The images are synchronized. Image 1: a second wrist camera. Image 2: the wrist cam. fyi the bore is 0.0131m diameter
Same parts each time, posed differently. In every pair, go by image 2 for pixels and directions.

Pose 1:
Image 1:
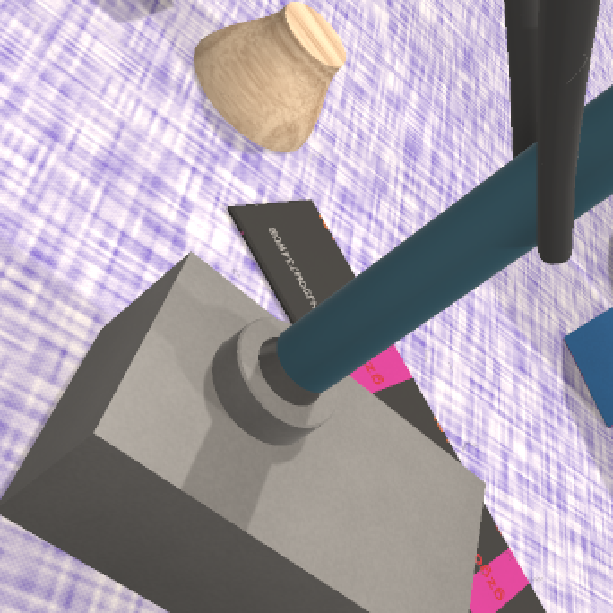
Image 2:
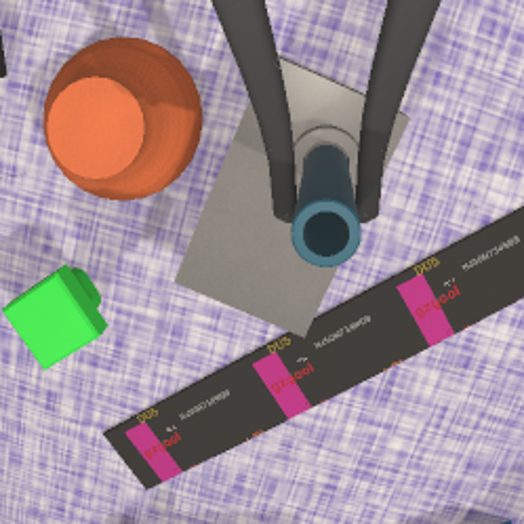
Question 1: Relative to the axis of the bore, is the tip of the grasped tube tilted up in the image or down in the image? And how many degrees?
0.0°
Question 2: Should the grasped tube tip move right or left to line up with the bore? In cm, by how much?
0.00 cm
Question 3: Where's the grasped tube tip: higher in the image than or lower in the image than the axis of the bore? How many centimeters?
0.00 cm
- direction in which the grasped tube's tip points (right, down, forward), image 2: [0.00, -0.36, 0.93]
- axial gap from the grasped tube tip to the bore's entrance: 0.40 cm

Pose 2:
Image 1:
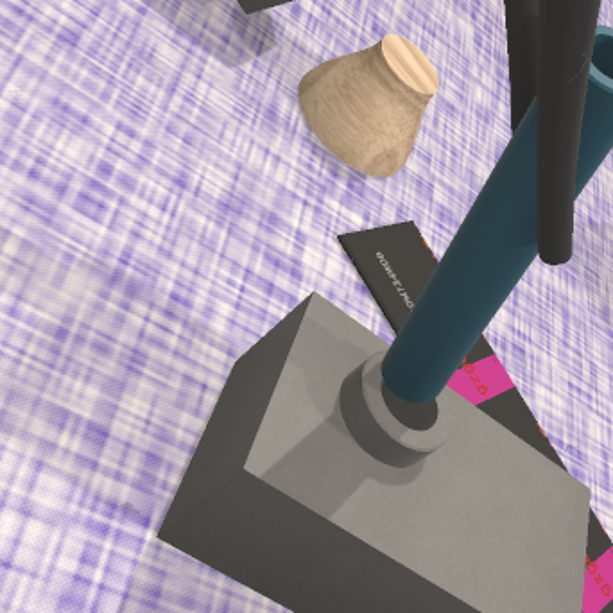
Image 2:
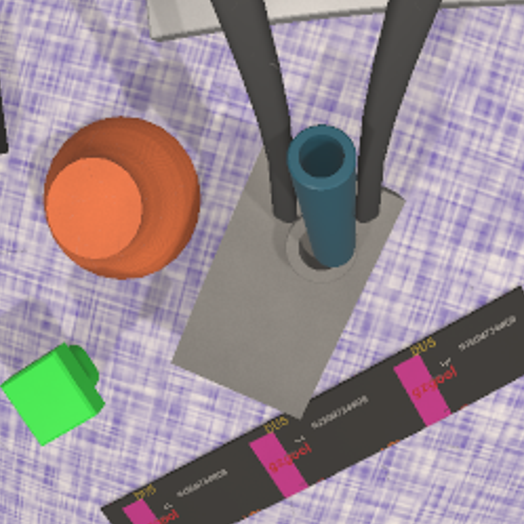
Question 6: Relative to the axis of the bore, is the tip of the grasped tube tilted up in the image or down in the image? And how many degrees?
down, 20.7°
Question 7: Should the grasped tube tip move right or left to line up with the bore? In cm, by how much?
left, 0.34 cm
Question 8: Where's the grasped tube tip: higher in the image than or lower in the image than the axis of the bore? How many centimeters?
higher, 0.10 cm
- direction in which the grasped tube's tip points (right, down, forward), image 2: [0.04, 0.09, 1.00]
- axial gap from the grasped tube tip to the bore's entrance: 0.30 cm

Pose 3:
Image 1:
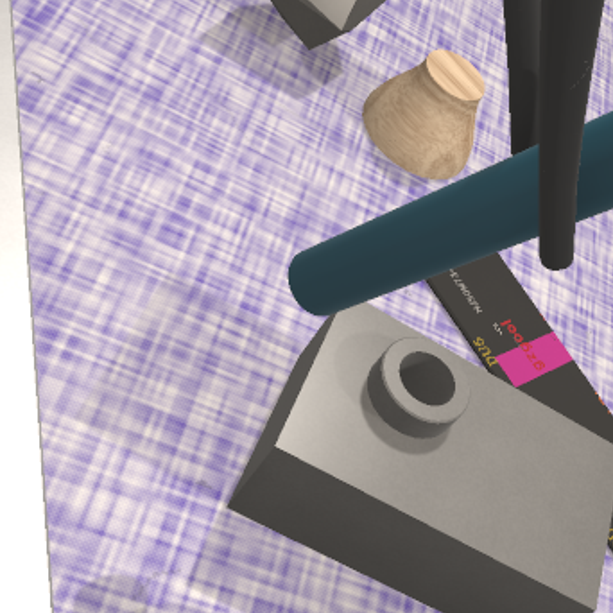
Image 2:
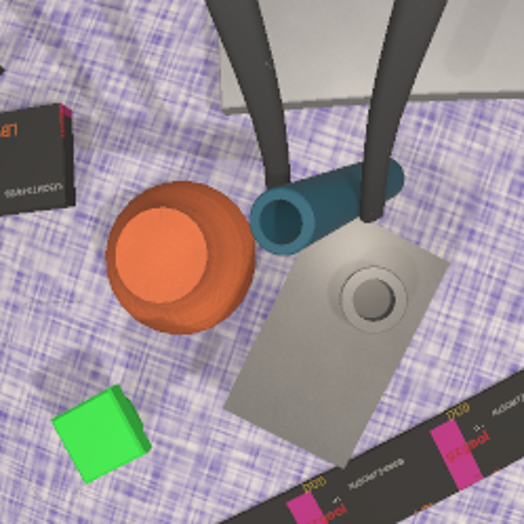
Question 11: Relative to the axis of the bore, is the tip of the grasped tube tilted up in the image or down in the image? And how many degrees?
up, 13.3°
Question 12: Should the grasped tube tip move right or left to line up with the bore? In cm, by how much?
left, 0.12 cm
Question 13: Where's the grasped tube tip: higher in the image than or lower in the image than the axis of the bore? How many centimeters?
higher, 3.42 cm
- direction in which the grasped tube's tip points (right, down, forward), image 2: [0.30, -0.29, 0.91]
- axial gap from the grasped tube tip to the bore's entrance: 2.40 cm

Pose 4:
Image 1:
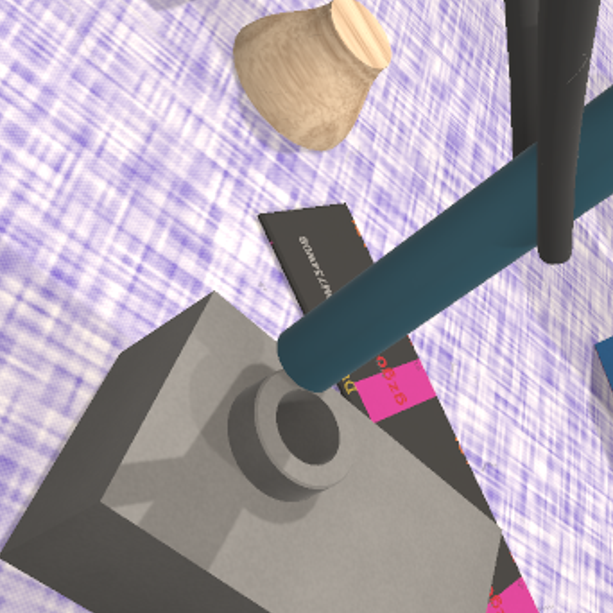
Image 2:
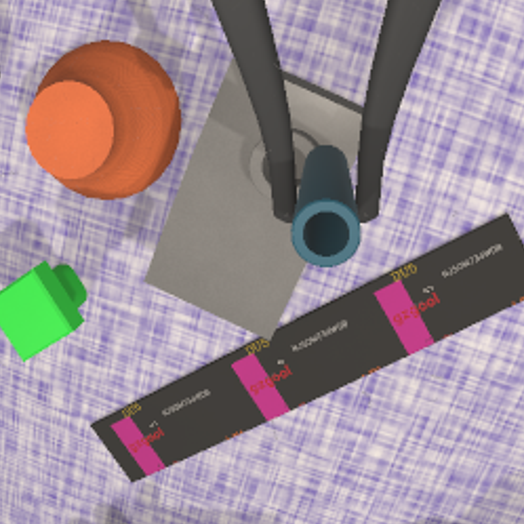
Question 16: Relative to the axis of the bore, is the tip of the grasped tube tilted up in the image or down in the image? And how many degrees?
down, 0.1°
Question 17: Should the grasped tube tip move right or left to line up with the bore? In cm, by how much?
left, 1.16 cm
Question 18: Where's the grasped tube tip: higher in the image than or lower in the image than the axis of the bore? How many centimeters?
higher, 0.06 cm
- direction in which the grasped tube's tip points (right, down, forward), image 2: [0.00, -0.36, 0.93]
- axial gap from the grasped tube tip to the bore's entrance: 0.08 cm

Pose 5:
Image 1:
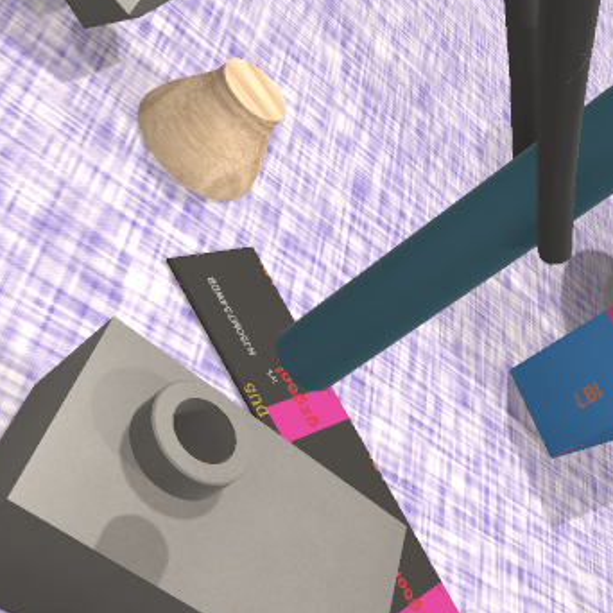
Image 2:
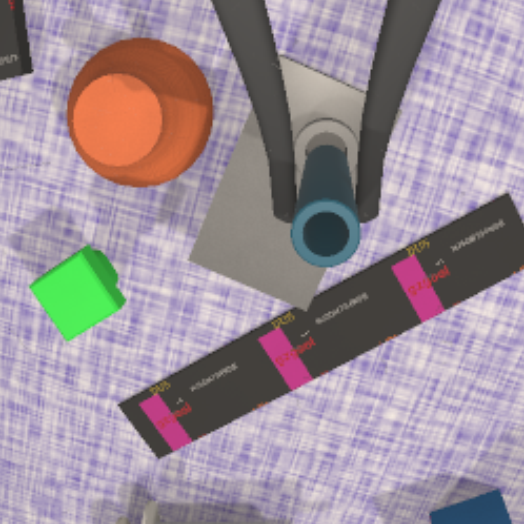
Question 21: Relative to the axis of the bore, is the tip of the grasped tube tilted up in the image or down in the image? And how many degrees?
0.0°
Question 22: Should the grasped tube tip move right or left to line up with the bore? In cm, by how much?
0.00 cm
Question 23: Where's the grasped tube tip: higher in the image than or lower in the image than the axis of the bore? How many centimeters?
lower, 0.02 cm
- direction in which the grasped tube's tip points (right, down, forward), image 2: [0.00, -0.36, 0.93]
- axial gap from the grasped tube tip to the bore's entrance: 2.74 cm
